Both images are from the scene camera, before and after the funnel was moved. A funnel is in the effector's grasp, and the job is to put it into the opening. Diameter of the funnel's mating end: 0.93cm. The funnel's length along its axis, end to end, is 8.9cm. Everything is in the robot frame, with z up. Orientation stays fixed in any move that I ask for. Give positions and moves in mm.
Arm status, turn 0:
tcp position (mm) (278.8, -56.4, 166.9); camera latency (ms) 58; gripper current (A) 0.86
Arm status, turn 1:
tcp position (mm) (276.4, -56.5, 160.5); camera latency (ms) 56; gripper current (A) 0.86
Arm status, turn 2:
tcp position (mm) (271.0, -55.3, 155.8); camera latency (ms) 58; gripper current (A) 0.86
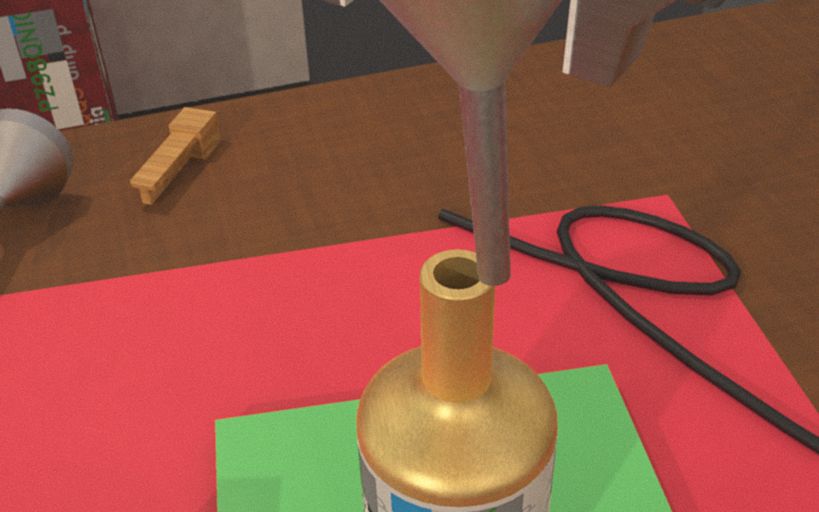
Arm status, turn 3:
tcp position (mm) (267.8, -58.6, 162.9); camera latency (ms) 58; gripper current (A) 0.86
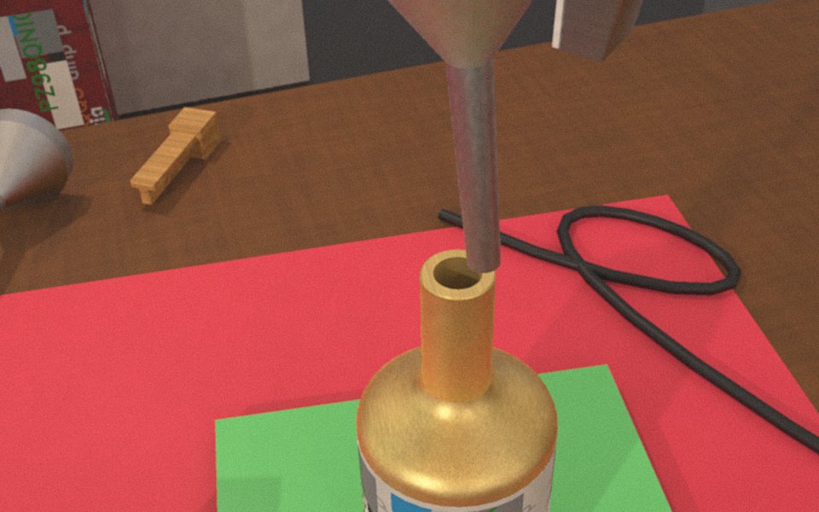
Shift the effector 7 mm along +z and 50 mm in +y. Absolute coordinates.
(267.8, -8.6, 169.9)
